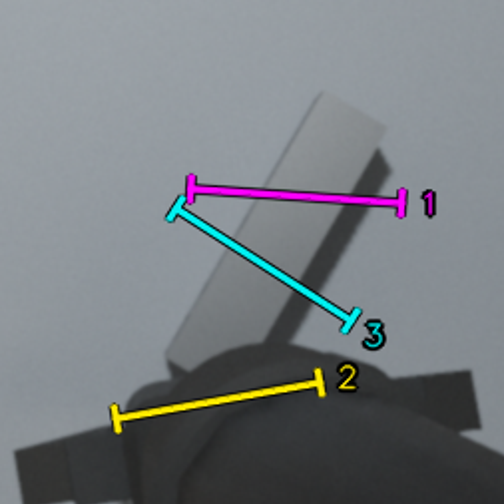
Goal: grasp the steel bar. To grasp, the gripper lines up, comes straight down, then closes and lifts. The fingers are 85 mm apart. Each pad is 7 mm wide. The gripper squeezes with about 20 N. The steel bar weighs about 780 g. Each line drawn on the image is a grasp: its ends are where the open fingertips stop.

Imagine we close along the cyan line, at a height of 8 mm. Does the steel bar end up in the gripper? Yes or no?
Yes
